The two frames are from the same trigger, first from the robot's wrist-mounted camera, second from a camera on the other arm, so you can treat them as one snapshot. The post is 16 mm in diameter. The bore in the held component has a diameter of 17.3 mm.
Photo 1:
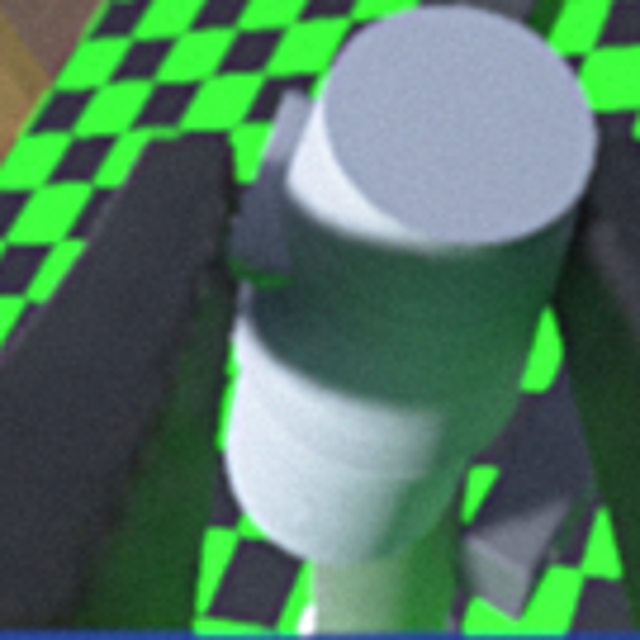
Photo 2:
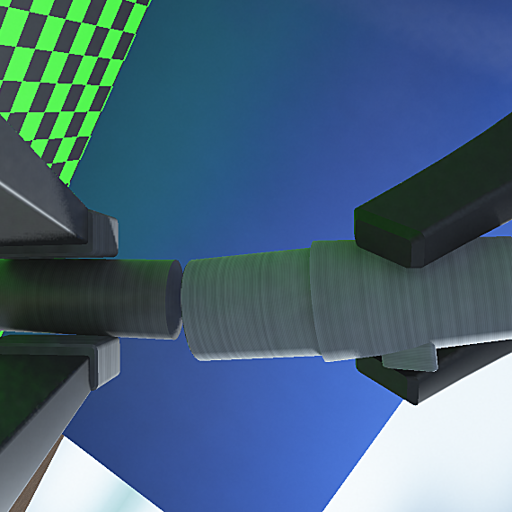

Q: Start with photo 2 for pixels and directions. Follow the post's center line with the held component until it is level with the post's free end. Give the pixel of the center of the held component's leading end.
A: (181,309)
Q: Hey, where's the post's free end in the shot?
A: (175,299)
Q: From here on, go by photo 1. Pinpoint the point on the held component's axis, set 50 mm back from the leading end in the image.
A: (439,175)
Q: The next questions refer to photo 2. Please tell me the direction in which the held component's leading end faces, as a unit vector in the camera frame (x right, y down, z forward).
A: [-0.90, 0.11, 0.42]
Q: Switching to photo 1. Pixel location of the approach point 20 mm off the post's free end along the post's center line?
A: (395,342)
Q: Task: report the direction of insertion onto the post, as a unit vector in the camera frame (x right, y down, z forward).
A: [0.00, 0.57, 0.82]
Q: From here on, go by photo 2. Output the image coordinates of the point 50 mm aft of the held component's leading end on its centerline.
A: (470,289)
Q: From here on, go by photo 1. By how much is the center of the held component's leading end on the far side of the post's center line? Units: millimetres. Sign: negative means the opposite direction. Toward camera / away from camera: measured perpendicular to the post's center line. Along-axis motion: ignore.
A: -3.0
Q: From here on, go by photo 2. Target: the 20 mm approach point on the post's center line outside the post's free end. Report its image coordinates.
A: (278,302)
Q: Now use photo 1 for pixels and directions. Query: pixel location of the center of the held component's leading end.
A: (342,451)
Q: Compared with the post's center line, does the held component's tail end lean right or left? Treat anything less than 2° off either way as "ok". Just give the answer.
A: Right
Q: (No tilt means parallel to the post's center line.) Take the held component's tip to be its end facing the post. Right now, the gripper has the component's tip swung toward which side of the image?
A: Left
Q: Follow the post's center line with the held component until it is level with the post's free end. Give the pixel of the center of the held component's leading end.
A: (342,463)
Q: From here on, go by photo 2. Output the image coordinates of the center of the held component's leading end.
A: (196,309)
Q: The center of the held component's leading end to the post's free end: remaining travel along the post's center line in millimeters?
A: 3.1 mm
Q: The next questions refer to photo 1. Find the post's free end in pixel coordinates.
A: (390,433)
